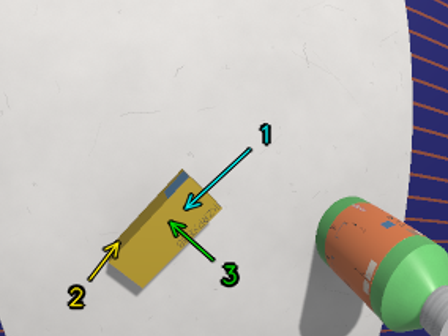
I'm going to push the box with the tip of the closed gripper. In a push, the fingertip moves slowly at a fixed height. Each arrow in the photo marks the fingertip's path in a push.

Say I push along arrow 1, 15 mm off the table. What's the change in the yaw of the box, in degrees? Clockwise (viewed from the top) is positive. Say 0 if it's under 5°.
0
